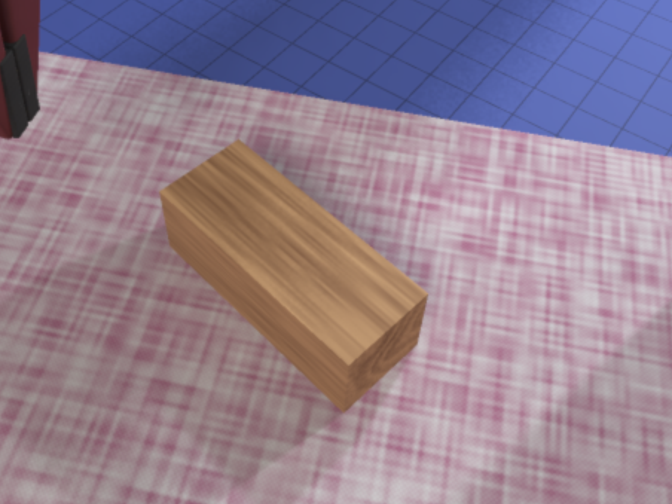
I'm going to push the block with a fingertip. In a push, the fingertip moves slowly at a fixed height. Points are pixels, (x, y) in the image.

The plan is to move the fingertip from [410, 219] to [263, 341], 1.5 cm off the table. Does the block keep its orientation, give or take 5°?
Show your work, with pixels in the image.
In the image, it goes mostly left.
The center of mass is at [288, 268].
The push's line passes below the center of mass.
Pushing left, below the center of mass, turns it clockwise.
Answer: No.
